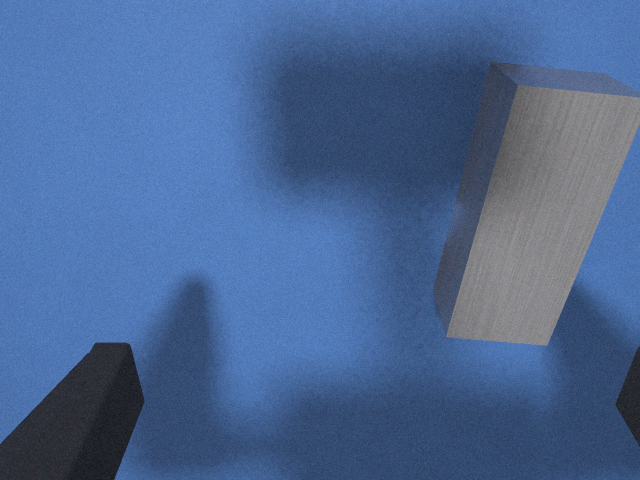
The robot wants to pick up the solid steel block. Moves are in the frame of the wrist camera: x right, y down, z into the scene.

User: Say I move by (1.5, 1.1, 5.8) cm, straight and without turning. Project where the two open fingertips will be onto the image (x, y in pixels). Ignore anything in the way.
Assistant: (250, 361) and (564, 363)

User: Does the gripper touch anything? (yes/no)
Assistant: no

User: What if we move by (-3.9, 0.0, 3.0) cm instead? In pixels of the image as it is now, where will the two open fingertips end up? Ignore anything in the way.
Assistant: (26, 343) and (402, 345)

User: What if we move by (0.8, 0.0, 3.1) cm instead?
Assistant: (209, 342) and (585, 344)

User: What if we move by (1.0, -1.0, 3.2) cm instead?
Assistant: (219, 303) and (591, 305)
